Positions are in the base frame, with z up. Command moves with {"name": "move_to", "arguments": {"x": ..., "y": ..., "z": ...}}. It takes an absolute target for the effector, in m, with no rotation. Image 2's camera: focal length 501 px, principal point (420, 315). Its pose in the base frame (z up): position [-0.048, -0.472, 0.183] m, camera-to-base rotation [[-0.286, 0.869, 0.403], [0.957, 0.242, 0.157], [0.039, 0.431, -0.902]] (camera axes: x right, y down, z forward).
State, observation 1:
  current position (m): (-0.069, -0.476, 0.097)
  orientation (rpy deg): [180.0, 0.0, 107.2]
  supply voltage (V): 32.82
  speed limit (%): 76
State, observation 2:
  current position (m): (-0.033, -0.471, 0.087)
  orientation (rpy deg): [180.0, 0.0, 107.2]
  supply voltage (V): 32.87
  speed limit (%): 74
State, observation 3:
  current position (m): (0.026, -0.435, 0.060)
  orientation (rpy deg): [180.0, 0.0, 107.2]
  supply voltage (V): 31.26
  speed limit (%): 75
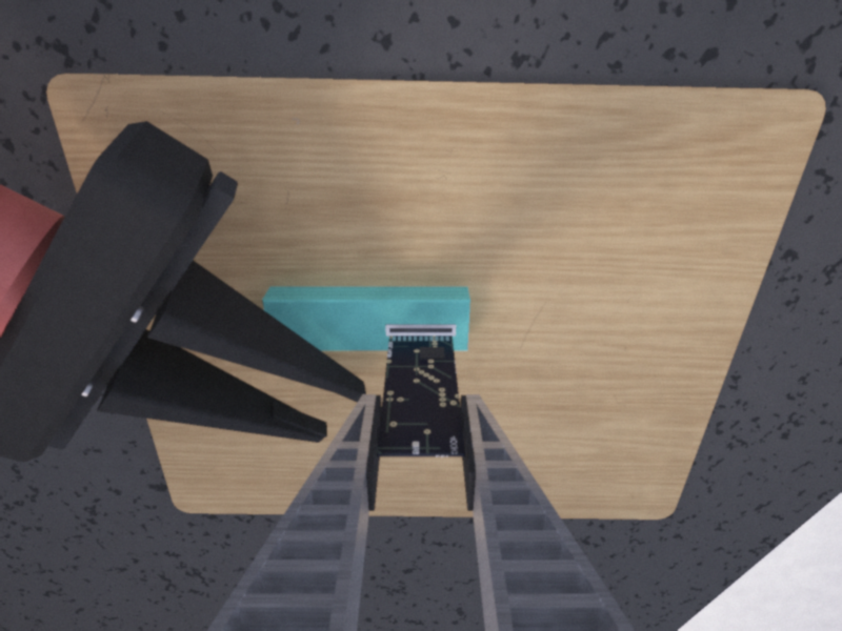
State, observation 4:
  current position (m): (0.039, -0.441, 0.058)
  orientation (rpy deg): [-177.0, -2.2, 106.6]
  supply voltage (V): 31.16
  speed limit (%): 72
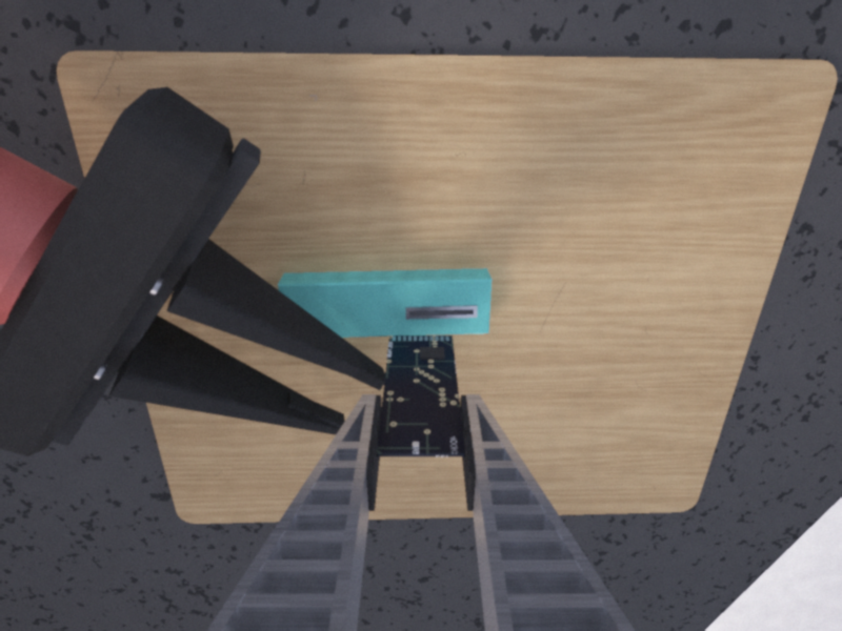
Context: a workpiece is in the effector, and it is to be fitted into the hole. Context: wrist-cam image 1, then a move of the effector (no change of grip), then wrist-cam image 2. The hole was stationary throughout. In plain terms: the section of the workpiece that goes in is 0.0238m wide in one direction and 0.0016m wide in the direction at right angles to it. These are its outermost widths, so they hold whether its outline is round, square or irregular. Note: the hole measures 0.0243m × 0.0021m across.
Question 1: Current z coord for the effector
0.058 m

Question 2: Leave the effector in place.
{"name": "move_to", "arguments": {"x": 0.039, "y": -0.441, "z": 0.058}}
